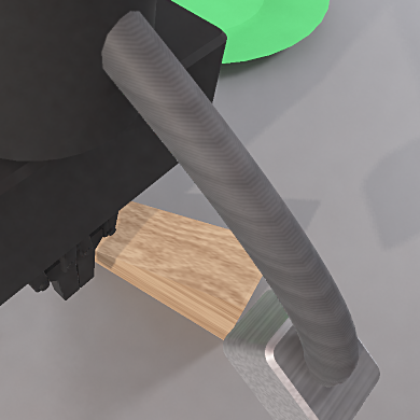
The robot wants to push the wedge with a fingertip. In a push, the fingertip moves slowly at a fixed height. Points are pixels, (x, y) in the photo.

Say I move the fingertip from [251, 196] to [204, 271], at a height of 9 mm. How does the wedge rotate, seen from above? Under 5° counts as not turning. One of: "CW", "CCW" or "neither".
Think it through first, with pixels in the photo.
In the photo, it goes mostly down.
The center of mass is at [181, 262]. Projected to the push's height, it's at [180, 267].
The push's line passes right of the center of mass.
Pushing down, right of the center of mass, turns it clockwise.
Answer: CW
